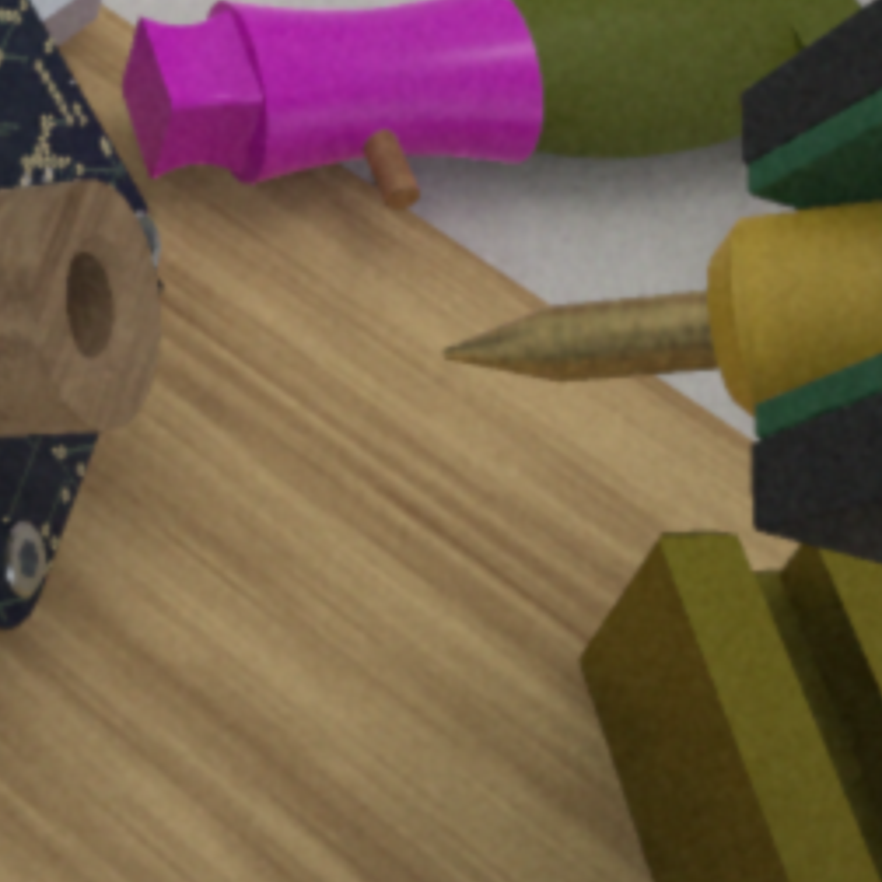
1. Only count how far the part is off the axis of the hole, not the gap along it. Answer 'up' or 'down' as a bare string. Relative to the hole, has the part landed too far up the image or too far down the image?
down
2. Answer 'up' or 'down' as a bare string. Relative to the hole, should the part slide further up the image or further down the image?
up
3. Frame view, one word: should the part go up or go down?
up
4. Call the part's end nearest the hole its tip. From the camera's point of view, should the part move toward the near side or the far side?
Toward the near side.
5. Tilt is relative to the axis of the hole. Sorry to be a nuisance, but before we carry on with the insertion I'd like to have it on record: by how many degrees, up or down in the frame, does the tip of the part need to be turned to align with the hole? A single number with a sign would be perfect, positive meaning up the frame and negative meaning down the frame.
+2°
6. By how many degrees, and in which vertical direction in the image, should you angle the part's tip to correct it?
2° up
